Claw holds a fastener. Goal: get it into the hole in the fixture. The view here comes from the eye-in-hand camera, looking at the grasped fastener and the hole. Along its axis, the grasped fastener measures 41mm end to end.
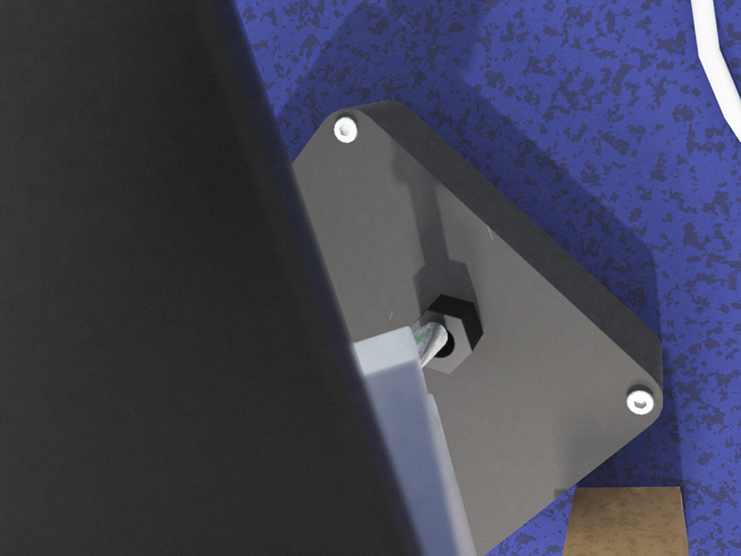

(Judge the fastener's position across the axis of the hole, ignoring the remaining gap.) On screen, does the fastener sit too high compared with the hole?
Yes
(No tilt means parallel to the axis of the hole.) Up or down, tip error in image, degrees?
Down 4.0°
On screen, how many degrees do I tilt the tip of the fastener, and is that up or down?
4.0°, up
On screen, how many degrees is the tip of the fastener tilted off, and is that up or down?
4.0°, down
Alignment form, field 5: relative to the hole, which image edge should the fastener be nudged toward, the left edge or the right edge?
Right edge
